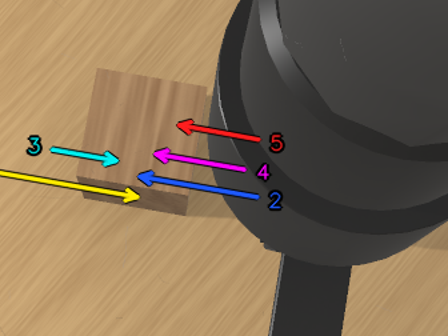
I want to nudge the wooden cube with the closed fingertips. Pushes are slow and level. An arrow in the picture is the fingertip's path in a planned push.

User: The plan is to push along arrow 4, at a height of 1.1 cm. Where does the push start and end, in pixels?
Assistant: From (244, 169) to (156, 154)

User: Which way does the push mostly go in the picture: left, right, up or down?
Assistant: left

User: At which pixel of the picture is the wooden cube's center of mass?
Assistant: (143, 145)

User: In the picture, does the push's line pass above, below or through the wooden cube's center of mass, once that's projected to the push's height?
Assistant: Through it

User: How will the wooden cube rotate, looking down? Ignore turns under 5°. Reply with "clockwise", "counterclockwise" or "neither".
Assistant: neither
